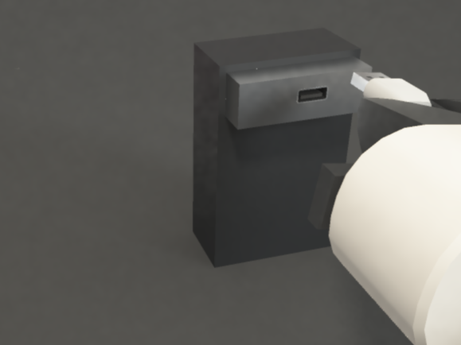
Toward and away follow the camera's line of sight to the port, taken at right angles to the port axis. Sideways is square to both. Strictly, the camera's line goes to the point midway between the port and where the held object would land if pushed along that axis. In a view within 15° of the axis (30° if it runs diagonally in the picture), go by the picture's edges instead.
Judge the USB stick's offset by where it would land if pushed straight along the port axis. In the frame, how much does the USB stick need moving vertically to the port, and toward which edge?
16 mm, toward the bottom edge
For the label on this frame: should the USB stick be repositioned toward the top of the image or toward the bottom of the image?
Bottom
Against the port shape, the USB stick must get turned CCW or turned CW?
CCW
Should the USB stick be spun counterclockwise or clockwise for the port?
Counterclockwise
